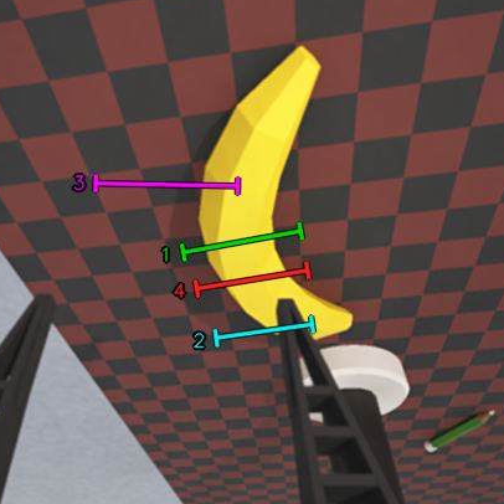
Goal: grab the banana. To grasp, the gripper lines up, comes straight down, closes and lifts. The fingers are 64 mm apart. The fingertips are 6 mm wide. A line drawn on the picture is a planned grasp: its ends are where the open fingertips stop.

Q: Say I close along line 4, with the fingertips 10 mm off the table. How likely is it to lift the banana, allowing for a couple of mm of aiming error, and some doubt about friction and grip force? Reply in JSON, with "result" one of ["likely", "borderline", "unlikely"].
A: {"result": "likely"}
